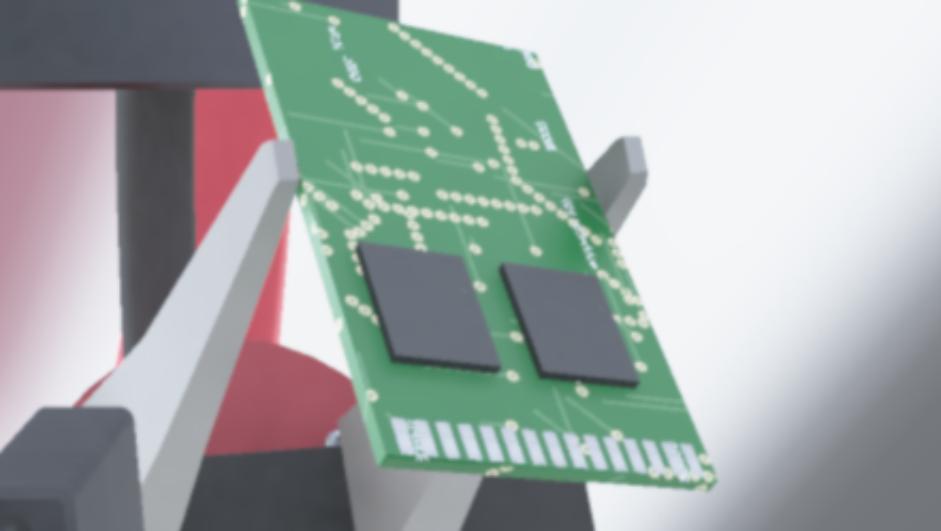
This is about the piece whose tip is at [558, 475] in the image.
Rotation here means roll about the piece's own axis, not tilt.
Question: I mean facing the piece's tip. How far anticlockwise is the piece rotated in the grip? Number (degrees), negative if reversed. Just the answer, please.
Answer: -13

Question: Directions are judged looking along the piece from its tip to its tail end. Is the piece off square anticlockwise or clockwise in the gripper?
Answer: clockwise
